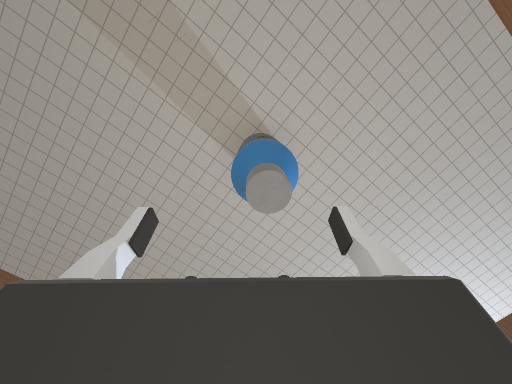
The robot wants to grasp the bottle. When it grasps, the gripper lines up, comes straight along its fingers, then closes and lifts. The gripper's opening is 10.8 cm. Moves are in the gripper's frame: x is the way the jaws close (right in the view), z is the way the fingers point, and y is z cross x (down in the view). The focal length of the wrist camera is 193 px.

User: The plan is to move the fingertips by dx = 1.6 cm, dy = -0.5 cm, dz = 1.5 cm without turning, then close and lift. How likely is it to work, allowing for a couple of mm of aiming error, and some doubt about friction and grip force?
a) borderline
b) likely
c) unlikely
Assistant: b

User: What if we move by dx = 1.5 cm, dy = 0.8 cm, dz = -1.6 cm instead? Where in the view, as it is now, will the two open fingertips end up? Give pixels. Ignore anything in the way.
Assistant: (176, 242) and (360, 241)

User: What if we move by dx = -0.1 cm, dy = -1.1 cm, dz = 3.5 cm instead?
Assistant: (168, 167) and (317, 167)

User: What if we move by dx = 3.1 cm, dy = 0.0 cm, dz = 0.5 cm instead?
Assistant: (208, 208) and (375, 207)

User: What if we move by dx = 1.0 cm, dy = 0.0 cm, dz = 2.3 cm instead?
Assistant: (183, 190) and (334, 190)

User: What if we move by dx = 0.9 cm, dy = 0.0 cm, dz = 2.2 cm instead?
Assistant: (180, 191) and (332, 190)

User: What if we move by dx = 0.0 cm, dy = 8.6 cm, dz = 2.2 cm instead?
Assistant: (192, 257) and (301, 256)

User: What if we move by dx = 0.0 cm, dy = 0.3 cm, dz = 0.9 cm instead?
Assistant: (162, 207) and (324, 206)

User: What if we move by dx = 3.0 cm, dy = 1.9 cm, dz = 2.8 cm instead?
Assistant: (214, 205) and (349, 205)
